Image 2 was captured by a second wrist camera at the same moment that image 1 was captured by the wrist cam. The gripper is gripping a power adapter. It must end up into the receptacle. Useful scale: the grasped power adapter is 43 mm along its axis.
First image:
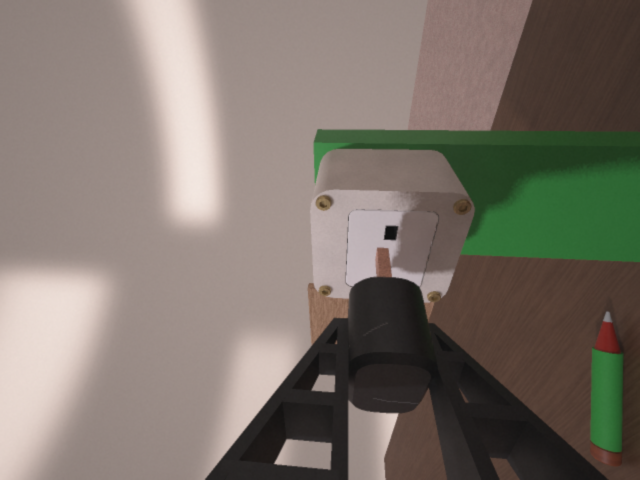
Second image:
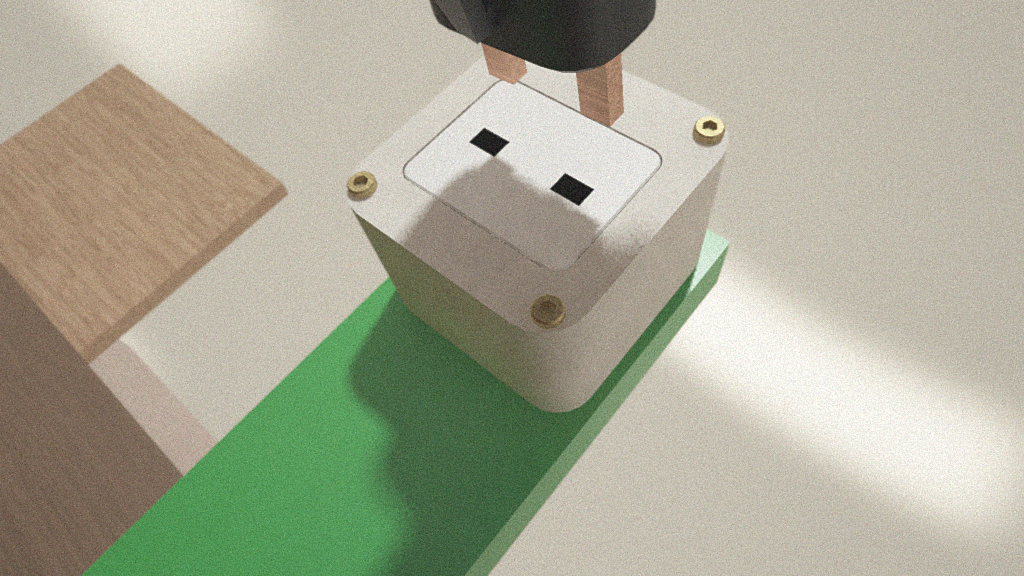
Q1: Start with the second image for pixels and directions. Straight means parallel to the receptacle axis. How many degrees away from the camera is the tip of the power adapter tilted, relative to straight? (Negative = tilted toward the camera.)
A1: -3°
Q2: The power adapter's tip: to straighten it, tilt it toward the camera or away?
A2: Away, by 3°.
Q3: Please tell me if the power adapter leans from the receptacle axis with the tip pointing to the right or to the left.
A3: Right
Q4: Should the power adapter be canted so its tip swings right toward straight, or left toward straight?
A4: Left
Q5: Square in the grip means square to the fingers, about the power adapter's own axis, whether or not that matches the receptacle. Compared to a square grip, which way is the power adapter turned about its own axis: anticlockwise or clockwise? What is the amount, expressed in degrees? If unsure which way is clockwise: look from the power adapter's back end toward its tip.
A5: 0°
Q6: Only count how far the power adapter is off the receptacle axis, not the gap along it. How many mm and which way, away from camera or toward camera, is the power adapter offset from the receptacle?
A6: 1.4 mm away from the camera.
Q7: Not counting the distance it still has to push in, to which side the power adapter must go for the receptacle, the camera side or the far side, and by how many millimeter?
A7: To the camera side, 1.4 mm.
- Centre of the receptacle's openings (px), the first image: (387, 253)
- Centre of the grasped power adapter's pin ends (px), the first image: (378, 273)
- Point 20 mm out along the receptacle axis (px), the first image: (392, 287)
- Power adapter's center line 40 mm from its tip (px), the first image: (387, 380)
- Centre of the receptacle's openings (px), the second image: (529, 164)
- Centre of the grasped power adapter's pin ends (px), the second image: (553, 94)
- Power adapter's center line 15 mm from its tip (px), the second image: (541, 21)
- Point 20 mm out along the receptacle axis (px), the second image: (518, 88)
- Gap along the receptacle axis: 1.62 cm
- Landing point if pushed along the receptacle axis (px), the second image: (558, 155)
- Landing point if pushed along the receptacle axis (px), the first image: (376, 246)
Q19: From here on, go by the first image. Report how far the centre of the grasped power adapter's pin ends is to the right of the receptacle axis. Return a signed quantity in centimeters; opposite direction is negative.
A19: -0.46
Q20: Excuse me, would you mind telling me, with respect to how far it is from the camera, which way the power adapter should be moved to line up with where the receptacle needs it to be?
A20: Farther from the camera
